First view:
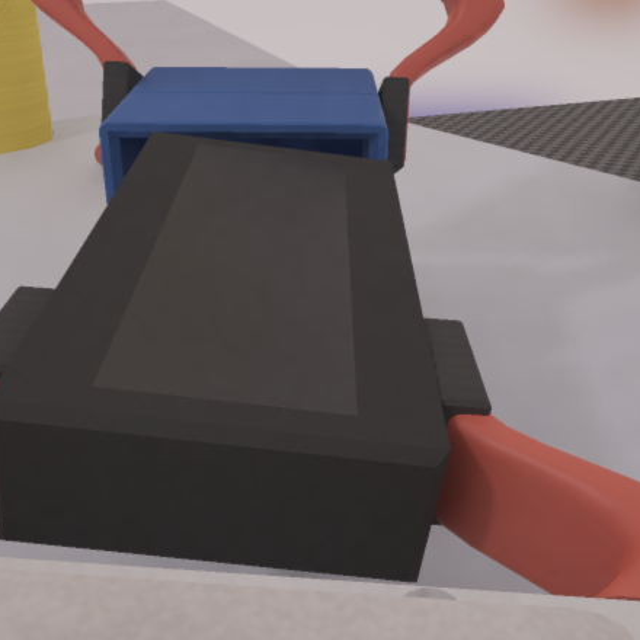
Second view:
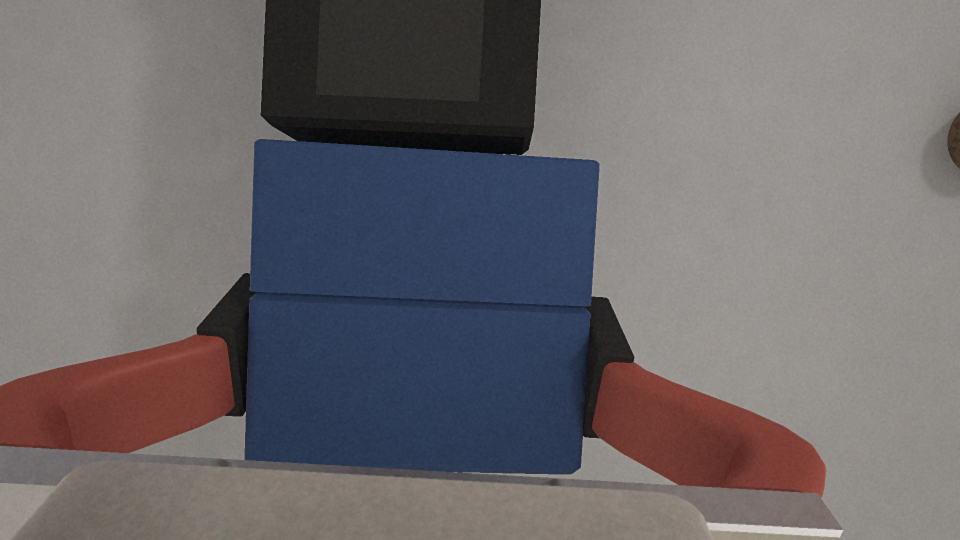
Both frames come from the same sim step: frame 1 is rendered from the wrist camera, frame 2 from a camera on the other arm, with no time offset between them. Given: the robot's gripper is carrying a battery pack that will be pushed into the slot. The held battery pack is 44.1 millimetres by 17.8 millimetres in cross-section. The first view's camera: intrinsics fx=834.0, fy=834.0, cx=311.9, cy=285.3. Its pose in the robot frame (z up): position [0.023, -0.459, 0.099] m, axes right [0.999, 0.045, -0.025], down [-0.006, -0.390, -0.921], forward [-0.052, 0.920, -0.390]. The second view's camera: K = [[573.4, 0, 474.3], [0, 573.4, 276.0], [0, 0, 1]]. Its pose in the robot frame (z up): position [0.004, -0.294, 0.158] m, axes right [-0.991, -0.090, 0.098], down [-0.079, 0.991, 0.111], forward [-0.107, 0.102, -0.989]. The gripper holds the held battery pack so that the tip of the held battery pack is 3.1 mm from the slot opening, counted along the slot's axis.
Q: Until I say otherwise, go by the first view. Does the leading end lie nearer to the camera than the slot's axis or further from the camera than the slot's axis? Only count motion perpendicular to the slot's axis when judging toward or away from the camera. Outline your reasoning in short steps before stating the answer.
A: The first view: leading end at (268, 189), slot at (245, 194)
The second view: leading end at (404, 141), slot at (431, 162)
Let g be the gap along the axis, d the offset away from the first view's camera, and s the offset to the right in the first view
s ≈ 4.2 mm
In the first view it looks -2.0 mm out along the axis: 0.35 g + 0.94 d - 0.03 s = -2.0
In the second view it looks 3.3 mm out along the axis: 0.99 g - 0.14 d - 0.03 s = 3.3
Solving: g = 3.0 mm, d = -3.1 mm
So: Nearer
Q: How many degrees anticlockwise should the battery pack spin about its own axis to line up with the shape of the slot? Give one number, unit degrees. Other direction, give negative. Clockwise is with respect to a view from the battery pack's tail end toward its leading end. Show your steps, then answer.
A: Across its leading end, its midline runs from (159, 175) to (376, 202)
Matched to the slot, that would run from (159, 188) to (377, 190)
So it's rolled about 7° clockwise
So: 7
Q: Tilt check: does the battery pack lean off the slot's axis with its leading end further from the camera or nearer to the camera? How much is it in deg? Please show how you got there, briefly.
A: Leading end at (268, 189)
50 mm back along its center line: (245, 320)
If it were straight, that would be at (247, 312)
The difference has a component of 8.3 px further from the camera
At about 6.44 px/mm, that's 8.3 / 6.44 = 1.3 mm
Its tail end leans asin(1.3 / 50) = 1° that way, so its leading end points nearer to the camera
So: Nearer, 1°
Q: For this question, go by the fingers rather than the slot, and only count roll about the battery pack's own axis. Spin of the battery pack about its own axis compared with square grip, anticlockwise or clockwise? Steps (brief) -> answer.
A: Across its leading end, its midline runs from (159, 175) to (376, 202)
Square in the fingers, that would run from (159, 179) to (377, 198)
So it's rolled about 2° clockwise
So: Clockwise
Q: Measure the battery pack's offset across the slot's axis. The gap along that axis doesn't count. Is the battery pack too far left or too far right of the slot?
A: right
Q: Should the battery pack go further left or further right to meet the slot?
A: left
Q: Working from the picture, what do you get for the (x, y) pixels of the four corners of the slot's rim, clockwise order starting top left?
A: (117, 139), (369, 141), (365, 245), (127, 244)
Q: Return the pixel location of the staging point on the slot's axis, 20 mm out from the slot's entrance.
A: (235, 233)
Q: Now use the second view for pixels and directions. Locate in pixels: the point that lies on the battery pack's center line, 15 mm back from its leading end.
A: (409, 55)
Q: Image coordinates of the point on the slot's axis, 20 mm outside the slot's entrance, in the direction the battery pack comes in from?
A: (436, 49)
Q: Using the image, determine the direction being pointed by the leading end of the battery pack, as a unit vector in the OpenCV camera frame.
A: [-0.06, 1.00, 0.03]
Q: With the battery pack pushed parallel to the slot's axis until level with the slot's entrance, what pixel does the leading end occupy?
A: (403, 158)
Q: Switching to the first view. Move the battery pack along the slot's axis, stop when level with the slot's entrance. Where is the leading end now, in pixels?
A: (269, 183)
